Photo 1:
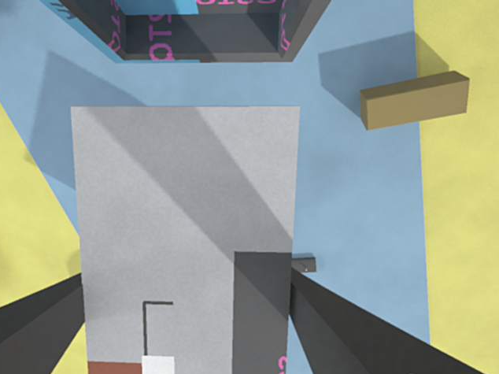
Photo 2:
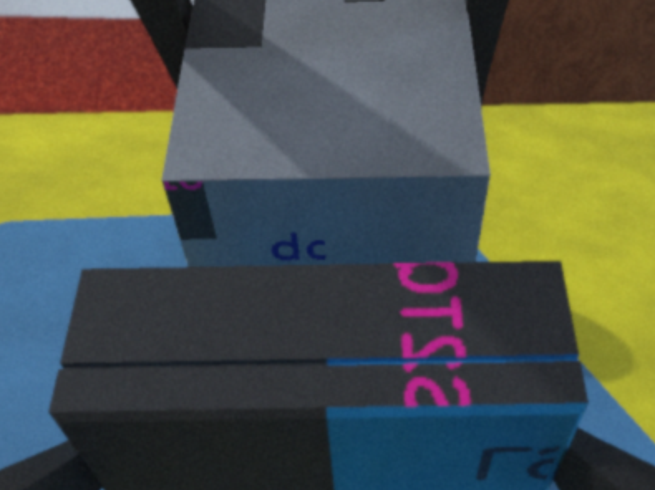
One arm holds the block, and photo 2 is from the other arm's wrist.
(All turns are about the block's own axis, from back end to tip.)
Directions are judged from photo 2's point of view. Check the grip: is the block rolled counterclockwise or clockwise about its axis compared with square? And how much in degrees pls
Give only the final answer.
clockwise, 3 deg
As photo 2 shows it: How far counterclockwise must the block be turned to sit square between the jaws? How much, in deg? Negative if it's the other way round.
3
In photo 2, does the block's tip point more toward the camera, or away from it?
toward
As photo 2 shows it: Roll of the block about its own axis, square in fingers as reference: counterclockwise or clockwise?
clockwise
